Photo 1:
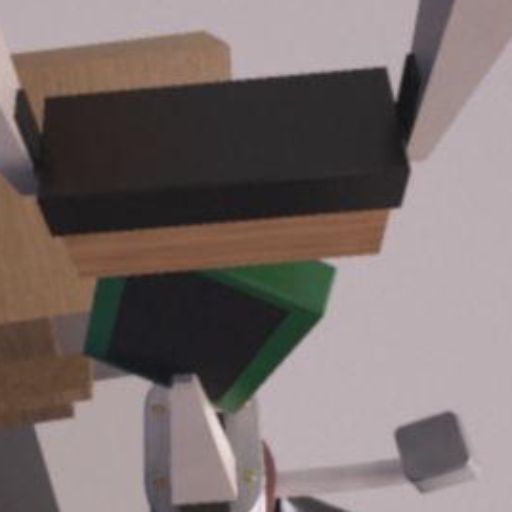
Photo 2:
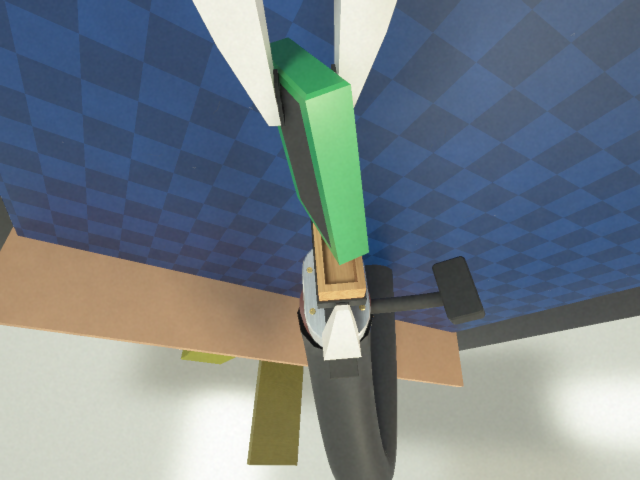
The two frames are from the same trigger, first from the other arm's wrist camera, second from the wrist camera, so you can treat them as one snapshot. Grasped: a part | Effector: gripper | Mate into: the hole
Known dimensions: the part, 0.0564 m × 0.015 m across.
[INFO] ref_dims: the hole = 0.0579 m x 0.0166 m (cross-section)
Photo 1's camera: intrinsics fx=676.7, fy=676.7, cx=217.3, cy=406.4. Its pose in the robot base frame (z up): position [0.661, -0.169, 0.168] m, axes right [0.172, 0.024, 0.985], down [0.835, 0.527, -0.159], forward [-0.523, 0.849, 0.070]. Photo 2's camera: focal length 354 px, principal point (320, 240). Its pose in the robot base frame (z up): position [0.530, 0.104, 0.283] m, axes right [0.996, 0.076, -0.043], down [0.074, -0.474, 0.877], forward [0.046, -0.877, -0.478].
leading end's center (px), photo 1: (228, 244)
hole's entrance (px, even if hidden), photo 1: (224, 222)
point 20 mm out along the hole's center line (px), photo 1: (228, 276)
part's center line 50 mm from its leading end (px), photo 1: (184, 331)
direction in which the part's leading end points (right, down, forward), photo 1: [0.26, -0.32, -0.91]
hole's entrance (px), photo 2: (335, 232)
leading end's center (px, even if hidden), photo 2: (330, 223)
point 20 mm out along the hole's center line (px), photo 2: (336, 214)
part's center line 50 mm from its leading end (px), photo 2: (311, 137)
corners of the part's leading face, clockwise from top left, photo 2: (300, 199), (321, 190), (365, 253), (341, 264)
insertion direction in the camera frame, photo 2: [0.03, 0.43, 0.90]
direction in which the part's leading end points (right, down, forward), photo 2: [0.17, 0.67, 0.72]
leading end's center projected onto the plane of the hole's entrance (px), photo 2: (330, 233)
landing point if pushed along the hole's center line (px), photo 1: (226, 211)
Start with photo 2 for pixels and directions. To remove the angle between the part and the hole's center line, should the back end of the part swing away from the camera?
no
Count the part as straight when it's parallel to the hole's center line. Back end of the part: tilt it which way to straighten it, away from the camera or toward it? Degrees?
Toward the camera, 17°
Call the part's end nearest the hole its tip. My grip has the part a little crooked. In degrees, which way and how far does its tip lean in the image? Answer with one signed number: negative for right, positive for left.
-8°
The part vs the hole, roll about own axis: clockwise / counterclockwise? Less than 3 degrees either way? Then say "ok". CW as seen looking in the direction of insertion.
counterclockwise
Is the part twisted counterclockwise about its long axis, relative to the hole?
yes
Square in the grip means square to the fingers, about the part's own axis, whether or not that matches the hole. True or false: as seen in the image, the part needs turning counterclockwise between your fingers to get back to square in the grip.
False
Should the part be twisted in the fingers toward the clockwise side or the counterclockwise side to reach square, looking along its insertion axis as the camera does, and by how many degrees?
the clockwise side, 19 degrees
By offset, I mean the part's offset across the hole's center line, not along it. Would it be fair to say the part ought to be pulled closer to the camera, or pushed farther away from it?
pushed
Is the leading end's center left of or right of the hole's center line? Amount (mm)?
left, 3 mm
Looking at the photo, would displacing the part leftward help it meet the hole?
No
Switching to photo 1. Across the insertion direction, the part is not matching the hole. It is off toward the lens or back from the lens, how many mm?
Back from the lens, 3 mm.
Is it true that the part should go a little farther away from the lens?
No
